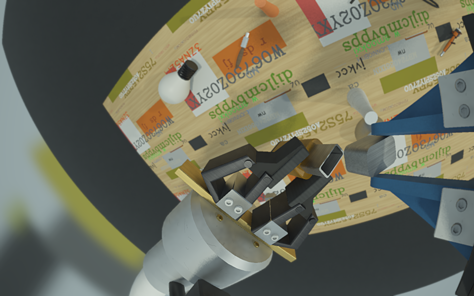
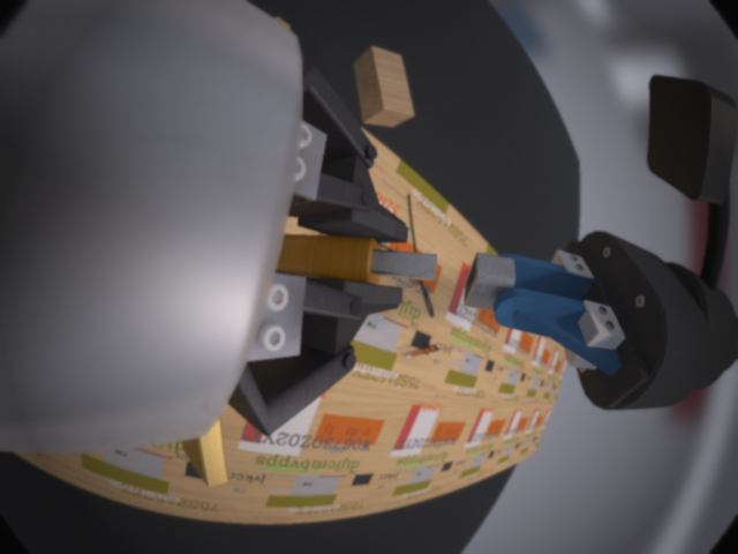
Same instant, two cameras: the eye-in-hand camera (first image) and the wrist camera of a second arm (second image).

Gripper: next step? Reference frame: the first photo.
Swing the held piece's rear end 3 degrees up in the image and 4 degrees toward the camera, pivoting on its leading end. Twist it 31 degrees counterclockwise, as seen from its rear end. Shift the held piece 5 mm down in the image and 7 mm toward the camera. Then guide it straight on.
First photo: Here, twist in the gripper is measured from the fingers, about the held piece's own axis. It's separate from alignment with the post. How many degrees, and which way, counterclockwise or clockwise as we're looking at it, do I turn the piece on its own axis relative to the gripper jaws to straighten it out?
18 degrees clockwise
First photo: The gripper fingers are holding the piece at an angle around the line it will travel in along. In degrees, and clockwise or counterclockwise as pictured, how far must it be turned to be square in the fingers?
18 degrees, clockwise
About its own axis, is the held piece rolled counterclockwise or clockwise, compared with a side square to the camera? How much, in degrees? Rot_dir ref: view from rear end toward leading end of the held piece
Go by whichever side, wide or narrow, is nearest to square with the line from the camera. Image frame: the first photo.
Counterclockwise, 22 degrees
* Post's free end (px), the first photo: (332, 160)
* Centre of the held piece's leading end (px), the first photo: (360, 153)
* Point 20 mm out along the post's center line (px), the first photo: (357, 162)
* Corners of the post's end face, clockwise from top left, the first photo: (336, 142), (344, 152), (327, 178), (318, 169)
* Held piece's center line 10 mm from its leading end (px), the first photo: (375, 154)
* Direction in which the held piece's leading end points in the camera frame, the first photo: [-0.23, -0.06, 0.97]
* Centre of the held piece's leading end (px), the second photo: (470, 280)
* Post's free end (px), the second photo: (435, 268)
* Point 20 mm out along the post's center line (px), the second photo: (488, 273)
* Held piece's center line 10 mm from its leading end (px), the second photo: (493, 284)
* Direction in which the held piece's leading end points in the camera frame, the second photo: [-0.96, -0.17, 0.21]
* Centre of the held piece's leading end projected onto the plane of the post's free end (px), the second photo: (433, 276)
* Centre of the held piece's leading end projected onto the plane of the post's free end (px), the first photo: (342, 152)
